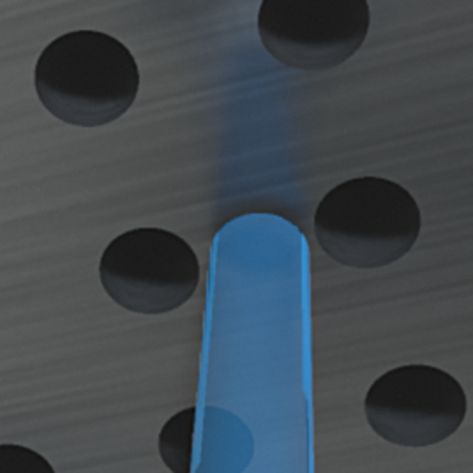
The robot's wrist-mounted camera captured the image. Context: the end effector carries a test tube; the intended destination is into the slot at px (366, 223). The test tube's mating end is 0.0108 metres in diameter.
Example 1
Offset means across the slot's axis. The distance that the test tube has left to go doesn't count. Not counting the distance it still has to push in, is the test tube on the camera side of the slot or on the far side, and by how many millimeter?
On the far side, 1.9 mm.
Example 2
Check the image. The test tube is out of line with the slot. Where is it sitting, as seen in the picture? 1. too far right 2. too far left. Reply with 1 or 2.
2
